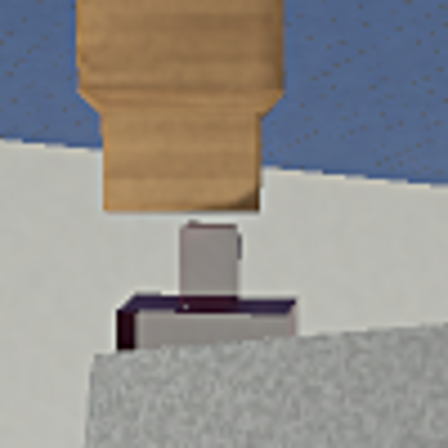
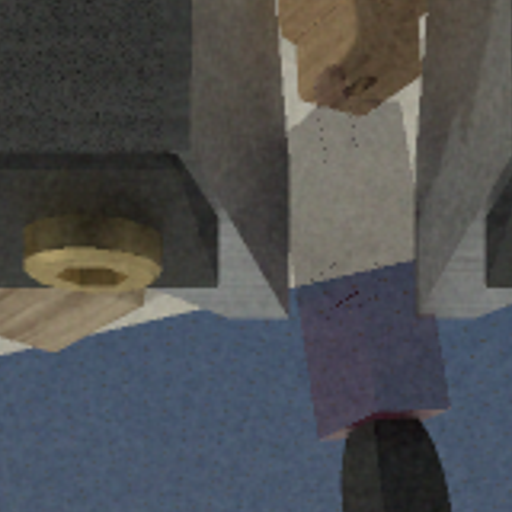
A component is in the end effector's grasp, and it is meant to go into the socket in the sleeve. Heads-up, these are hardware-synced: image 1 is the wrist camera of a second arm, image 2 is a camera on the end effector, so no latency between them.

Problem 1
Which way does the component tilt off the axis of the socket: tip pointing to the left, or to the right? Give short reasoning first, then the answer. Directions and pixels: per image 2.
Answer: Tip at x=327, y=72
30 mm back along its center line: x=376, y=382
If it were straight, that would be at x=347, y=379
The difference has a component of 29.1 px to the right
At about 11.11 px/mm, that's 29.1 / 11.11 = 2.6 mm
Its back end leans asin(2.6 / 30) = 5° that way, so its tip points to the left
Answer: Left

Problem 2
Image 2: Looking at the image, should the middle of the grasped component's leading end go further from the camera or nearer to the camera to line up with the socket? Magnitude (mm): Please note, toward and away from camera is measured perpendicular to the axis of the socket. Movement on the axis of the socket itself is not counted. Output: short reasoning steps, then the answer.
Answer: Image 2: tip at x=327, y=72, socket at x=359, y=86
Image 1: tip at x=210, y=224, socket at x=182, y=211
Let g be the gap along the axis, d the offset away from image 2's camera, and s the offset to the right in image 2
s ≈ -3.0 mm
In image 2 it looks -1.4 mm out along the axis: 0.88 g + 0.47 d + 0.01 s = -1.4
In image 1 it looks 1.8 mm across the axis (right is positive): -0.79 d + 0.62 s = 1.8
Solving: g = 0.9 mm, d = -4.6 mm
Answer: Further, 4.6 mm

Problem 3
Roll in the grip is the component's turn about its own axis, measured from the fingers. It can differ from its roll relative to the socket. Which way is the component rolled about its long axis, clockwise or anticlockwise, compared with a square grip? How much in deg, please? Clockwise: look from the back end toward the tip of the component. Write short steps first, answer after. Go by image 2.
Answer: Across its tip, its midline runs from x=321, y=72 to x=334, y=73
Square in the fingers, that would run from x=320, y=74 to x=335, y=71
So it's rolled about 29° clockwise
Answer: Clockwise, 29 degrees

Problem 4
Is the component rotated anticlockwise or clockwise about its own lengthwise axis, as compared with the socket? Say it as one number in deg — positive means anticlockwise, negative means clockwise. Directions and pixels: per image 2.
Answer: 7

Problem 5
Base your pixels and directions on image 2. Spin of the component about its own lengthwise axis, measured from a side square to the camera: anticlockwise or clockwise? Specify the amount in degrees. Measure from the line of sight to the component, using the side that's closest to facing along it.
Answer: Unclear from this view: somewhere between 53 degrees clockwise and 18 degrees clockwise. I'd look again from closer, or from another side.

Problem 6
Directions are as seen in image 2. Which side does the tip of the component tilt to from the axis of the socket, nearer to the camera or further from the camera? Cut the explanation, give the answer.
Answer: Nearer

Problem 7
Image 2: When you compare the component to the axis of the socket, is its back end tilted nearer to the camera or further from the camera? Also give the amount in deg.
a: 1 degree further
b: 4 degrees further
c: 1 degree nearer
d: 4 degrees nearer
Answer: b

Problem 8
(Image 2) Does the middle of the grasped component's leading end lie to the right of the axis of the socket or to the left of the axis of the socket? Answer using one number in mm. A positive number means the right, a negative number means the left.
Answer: -3.0

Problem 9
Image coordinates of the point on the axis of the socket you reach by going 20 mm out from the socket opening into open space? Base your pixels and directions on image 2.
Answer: x=373, y=280

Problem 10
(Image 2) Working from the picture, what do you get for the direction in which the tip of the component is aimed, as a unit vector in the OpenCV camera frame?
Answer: [-0.15, -0.98, 0.14]

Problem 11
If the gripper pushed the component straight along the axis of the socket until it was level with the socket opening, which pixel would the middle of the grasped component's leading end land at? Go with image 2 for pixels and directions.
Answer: x=327, y=64

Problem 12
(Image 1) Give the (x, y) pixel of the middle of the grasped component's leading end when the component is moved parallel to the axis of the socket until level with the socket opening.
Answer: x=209, y=210

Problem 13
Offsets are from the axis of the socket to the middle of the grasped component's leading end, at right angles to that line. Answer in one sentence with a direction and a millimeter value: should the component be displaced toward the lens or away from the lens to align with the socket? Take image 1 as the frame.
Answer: It should be displaced 5.1 mm away from the lens.

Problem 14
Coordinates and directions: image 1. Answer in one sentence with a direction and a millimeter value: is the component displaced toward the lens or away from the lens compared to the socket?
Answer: It is displaced 5.1 mm toward the lens.
